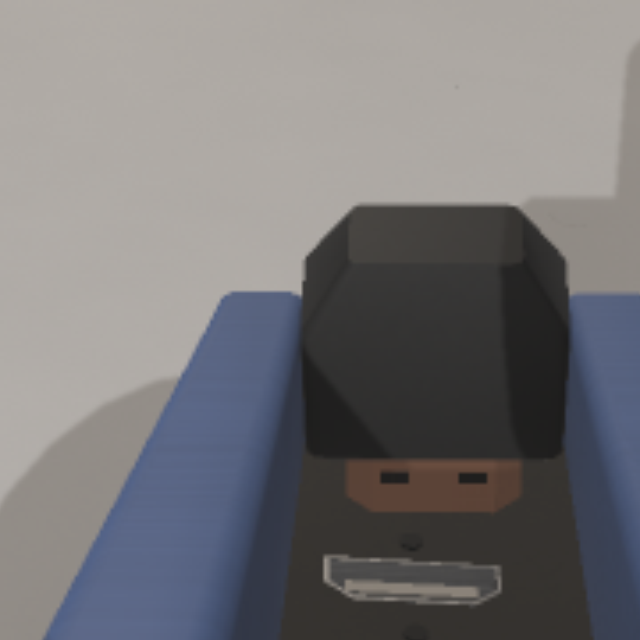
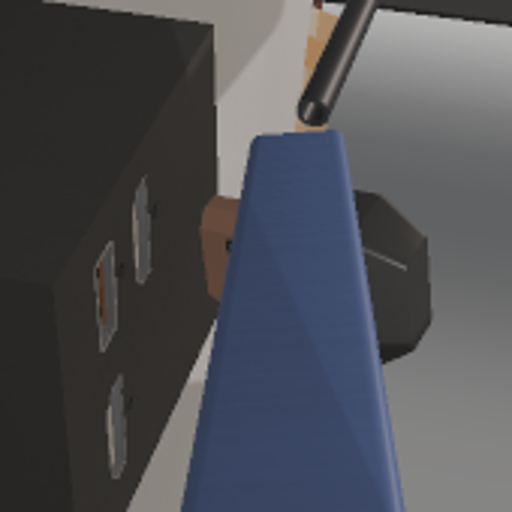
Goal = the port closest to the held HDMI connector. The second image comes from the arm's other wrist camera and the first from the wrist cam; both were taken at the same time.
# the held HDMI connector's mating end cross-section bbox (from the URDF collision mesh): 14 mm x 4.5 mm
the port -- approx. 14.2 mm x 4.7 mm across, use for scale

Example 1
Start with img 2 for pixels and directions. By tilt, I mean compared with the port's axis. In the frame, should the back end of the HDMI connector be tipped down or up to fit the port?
up
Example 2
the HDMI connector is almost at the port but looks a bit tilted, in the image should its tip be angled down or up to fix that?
its tip should be angled down.
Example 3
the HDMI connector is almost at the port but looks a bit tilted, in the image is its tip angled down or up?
its tip is angled up.
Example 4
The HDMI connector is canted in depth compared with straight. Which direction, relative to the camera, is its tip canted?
Away from the camera
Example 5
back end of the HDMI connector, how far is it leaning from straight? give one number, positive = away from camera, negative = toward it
-12°
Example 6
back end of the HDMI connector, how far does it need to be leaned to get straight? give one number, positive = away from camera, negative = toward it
+12°
